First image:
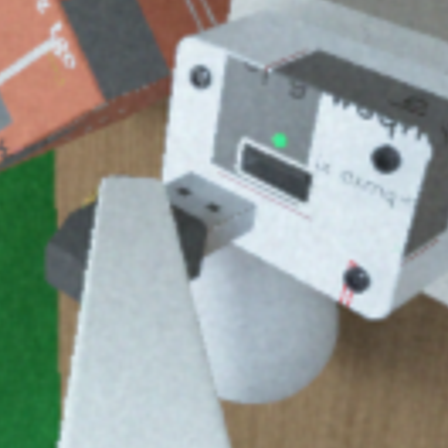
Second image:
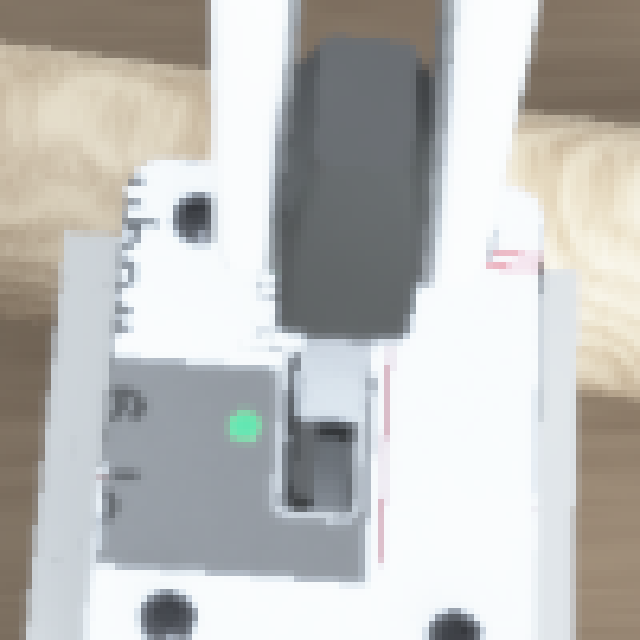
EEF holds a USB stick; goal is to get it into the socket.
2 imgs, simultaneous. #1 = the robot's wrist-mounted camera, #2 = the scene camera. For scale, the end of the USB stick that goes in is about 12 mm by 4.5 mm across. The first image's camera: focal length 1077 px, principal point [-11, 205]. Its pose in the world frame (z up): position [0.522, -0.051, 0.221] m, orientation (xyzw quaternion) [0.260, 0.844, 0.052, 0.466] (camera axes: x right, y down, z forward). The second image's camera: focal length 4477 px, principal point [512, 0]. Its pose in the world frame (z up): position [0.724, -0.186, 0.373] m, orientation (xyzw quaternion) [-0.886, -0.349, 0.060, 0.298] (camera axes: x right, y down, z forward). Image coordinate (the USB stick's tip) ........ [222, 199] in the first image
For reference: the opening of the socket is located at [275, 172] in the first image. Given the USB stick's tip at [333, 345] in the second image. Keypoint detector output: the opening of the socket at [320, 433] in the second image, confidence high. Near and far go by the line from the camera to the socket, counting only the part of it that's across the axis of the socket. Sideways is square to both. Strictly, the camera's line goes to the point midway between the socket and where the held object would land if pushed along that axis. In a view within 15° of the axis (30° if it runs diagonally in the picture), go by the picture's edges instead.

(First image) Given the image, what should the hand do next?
It's lined up and straight, so slide it straight in.
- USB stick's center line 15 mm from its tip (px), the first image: [151, 236]
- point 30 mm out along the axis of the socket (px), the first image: [137, 243]
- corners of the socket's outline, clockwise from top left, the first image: [243, 140], [314, 174], [307, 204], [238, 170]
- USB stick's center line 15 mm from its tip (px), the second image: [349, 228]
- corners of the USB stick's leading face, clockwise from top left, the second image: [305, 267], [370, 272], [362, 424], [296, 419]
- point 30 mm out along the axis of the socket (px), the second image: [351, 206]
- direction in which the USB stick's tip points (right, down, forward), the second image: [-0.10, 0.57, 0.81]
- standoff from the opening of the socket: 1.22 cm
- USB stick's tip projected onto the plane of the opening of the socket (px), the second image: [321, 433]
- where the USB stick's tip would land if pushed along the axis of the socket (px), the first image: [274, 172]
